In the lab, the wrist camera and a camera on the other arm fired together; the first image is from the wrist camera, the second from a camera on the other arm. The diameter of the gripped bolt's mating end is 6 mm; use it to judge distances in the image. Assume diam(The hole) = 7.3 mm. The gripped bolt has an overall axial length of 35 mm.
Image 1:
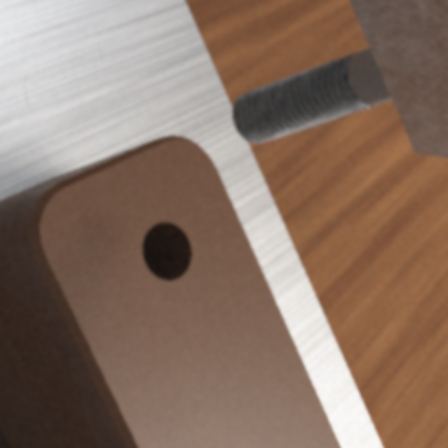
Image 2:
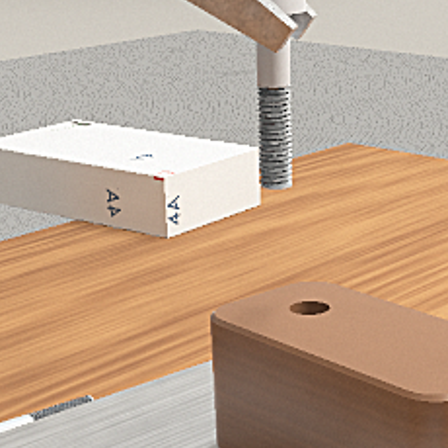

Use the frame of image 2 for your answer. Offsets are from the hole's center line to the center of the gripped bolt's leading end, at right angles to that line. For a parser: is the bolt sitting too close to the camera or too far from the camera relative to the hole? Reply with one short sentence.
It is too far from the camera.
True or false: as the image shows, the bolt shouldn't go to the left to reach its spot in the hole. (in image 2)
True
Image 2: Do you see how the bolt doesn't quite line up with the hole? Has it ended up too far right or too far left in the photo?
It's ended up too far left.
